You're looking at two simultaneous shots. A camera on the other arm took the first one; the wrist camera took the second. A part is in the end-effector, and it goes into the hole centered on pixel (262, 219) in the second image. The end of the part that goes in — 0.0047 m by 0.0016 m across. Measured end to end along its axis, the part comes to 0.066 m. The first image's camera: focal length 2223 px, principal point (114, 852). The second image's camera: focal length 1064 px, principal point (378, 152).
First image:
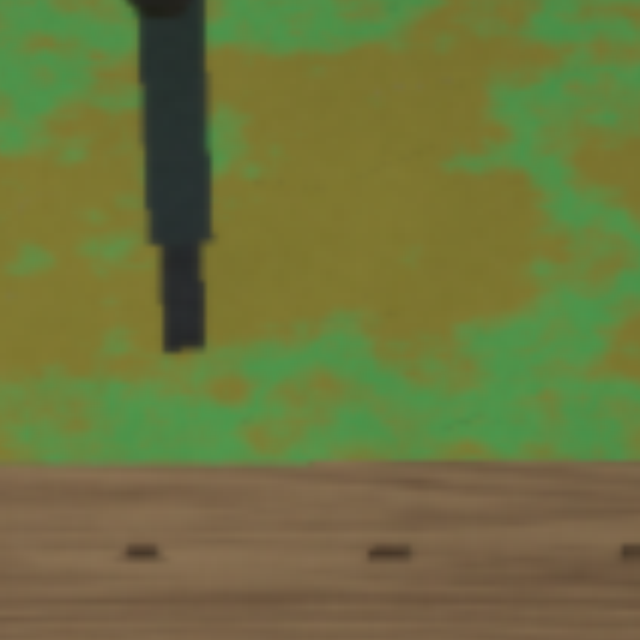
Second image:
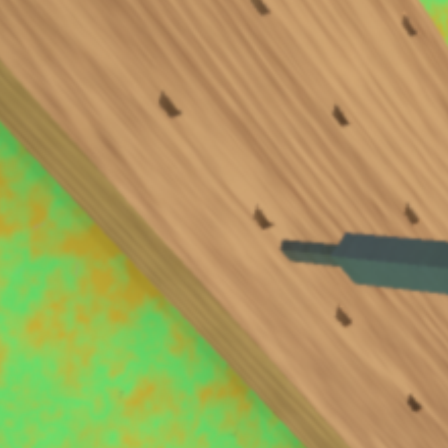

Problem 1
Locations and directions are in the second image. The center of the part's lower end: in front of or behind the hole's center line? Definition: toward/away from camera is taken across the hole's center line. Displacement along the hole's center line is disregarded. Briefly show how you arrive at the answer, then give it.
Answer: The second image: leading end at (287, 251), hole at (262, 219)
The first image: leading end at (184, 347), hole at (142, 551)
Let g be the gap along the axis, d the offset away from the second image's camera, and s the offset downward in the second image
s ≈ 5.2 mm
In the second image it looks 4.3 mm out along the axis: 0.62 g + 0.79 d - 0.02 s = 4.3
In the first image it looks 22.4 mm out along the axis: 0.77 g - 0.37 d + 0.52 s = 22.4
Solving: g = 20.5 mm, d = -10.5 mm
Answer: in front
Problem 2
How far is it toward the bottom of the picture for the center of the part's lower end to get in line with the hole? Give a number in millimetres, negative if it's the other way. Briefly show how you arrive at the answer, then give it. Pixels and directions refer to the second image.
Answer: Leading end at (287, 251), hole at (262, 219)
Gap along the axis ≈ 20.5 mm
Pushed straight in, it lands at (212, 245)
Its miss has a component of 29.1 px toward the bottom of the picture
Scale that way ≈ 5.63 px/mm
Offset = 29.1 / 5.63 = 5.2 mm
Answer: -5.2
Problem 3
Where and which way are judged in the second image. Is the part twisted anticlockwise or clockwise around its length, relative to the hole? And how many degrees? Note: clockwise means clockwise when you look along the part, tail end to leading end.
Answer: 3 degrees anticlockwise
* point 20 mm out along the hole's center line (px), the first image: (136, 408)
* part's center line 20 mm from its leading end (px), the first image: (178, 186)
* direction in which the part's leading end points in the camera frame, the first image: [0.06, 0.68, 0.74]
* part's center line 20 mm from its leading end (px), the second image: (375, 260)
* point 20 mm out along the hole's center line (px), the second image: (335, 223)
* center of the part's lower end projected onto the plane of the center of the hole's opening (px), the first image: (187, 494)
